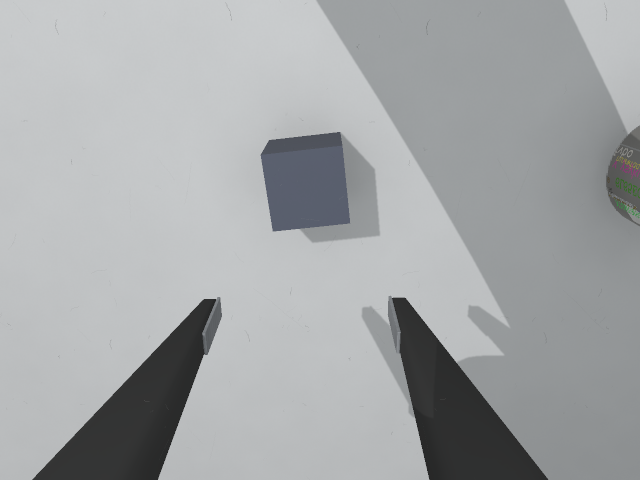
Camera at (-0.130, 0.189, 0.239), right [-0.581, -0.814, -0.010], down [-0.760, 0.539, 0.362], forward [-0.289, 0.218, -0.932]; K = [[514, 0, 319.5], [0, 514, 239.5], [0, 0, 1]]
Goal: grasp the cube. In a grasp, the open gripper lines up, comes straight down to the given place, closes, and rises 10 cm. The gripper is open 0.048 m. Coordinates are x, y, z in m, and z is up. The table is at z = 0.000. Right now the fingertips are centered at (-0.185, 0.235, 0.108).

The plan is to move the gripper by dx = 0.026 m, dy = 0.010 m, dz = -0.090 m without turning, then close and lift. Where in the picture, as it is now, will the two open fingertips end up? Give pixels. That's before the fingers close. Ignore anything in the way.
(204, 176) and (313, 175)

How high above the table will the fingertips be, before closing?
0.018 m

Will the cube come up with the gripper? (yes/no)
no

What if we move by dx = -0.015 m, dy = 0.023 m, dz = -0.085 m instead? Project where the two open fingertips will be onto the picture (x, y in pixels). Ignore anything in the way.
(237, 266) and (341, 265)

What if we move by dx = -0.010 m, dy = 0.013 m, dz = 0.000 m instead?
(209, 352) and (370, 351)

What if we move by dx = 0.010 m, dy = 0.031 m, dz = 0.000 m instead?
(117, 334) and (279, 333)

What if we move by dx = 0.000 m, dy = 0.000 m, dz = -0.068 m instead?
(252, 227) and (369, 226)
